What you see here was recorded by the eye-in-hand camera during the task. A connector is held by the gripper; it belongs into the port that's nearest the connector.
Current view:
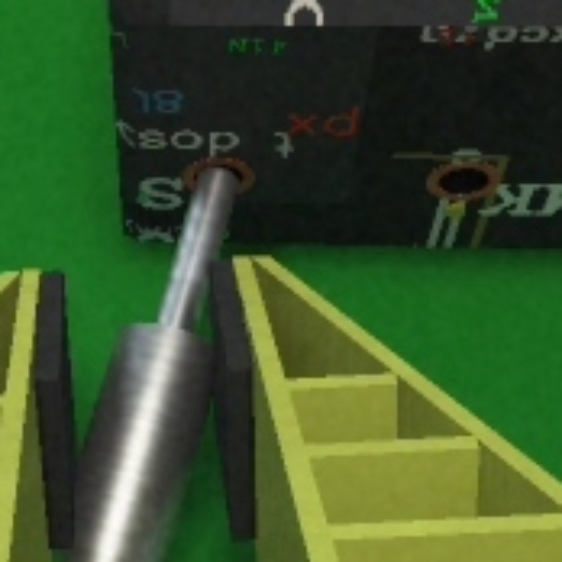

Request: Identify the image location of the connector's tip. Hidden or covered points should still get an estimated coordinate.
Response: [220, 174]
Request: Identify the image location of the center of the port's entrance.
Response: [218, 177]
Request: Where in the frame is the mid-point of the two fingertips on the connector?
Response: [140, 346]
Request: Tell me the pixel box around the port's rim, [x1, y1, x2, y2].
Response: [194, 164, 243, 190]
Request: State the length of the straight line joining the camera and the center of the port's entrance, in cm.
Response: 15.2 cm
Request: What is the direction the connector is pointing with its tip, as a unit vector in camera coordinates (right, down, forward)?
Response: [0.29, -0.90, 0.34]
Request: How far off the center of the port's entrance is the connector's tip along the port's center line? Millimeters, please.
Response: 1.4 mm
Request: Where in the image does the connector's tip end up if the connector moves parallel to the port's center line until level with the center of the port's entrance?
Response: [220, 161]
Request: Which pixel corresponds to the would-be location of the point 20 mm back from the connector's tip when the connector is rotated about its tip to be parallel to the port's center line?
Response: [216, 367]
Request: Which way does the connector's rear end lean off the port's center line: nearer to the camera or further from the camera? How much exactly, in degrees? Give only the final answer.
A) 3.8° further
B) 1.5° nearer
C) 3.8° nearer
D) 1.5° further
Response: A
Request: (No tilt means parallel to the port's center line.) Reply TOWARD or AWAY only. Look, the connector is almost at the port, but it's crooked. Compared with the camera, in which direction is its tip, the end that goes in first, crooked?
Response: TOWARD
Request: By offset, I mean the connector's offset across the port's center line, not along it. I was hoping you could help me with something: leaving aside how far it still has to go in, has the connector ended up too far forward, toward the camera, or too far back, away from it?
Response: forward
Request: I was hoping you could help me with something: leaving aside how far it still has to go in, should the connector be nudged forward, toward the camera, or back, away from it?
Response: back
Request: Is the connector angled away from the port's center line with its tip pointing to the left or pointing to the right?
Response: Right
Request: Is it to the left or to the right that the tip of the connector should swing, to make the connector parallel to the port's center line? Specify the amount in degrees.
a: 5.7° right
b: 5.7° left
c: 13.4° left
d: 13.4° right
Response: c
